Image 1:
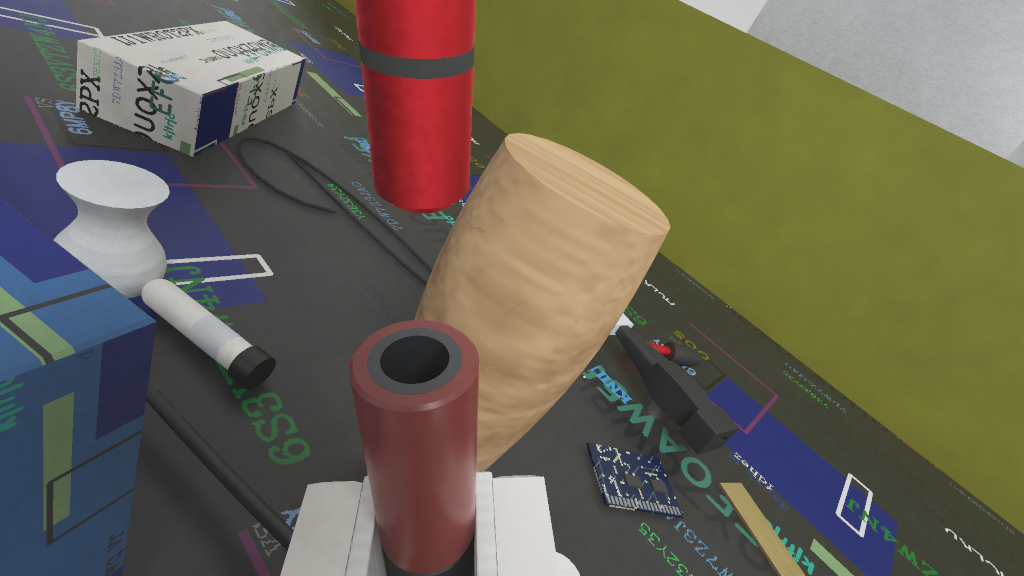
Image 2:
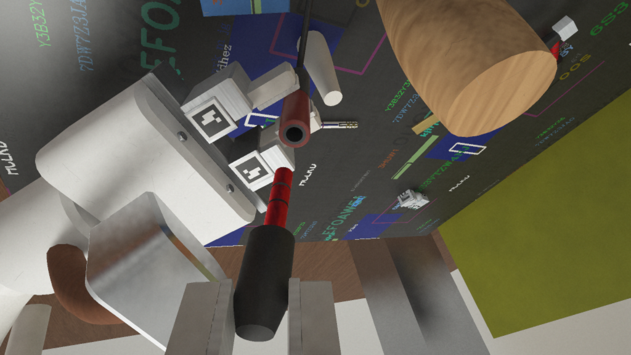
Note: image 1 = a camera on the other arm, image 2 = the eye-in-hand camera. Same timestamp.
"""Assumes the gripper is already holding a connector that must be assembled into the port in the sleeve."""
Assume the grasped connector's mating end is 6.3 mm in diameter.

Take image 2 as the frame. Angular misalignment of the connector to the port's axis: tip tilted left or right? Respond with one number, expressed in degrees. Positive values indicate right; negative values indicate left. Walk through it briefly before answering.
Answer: Tip at [284, 172]
50 mm back along its center line: [259, 309]
If it were straight, that would be at [270, 302]
The difference has a component of 11.2 px left
At about 4.41 px/mm, that's 11.2 / 4.41 = 2.5 mm
Its back end leans asin(2.5 / 50) = 3° that way, so its tip points right
So: 3
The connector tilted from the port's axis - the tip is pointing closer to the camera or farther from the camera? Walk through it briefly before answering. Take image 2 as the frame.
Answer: If it were straight, the connector would be seen about 36° from end-on
It's seen about 40° from end-on
Its back end leans 40 - 36 = 4° farther from the camera, so its tip points closer to the camera
So: closer
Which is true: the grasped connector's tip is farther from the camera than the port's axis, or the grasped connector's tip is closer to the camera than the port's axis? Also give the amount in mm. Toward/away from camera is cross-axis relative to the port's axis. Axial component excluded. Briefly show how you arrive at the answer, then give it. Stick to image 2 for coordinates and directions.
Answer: Image 2: tip at [284, 172], port at [294, 134]
Image 1: tip at [422, 195], port at [415, 358]
Let g be the gap along the axis, d the offset away from image 2's camera, and s the offset to the right in image 2
s ≈ -2.5 mm
In image 2 it looks 13.4 mm out along the axis: 0.49 g + 0.87 d + 0.02 s = 13.4
In image 1 it looks 11.0 mm out along the axis: 0.72 g - 0.47 d + 0.51 s = 11.0
Solving: g = 19.8 mm, d = 4.3 mm
So: 4.3 mm farther
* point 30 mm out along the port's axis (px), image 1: [389, 20]
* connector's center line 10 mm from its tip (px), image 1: [417, 40]
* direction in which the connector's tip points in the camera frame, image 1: [-0.08, 0.75, 0.65]
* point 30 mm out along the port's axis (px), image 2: [291, 180]
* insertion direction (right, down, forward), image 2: [-0.02, -0.60, 0.80]
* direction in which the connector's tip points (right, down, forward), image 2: [0.04, -0.65, 0.76]
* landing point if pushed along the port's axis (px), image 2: [287, 143]
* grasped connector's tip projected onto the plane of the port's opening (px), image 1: [432, 393]
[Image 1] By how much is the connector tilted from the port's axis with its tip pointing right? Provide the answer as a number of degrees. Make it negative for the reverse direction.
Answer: -1
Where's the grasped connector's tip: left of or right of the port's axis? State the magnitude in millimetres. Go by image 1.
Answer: 1.4 mm right
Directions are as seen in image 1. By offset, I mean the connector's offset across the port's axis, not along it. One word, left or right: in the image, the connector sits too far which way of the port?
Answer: right
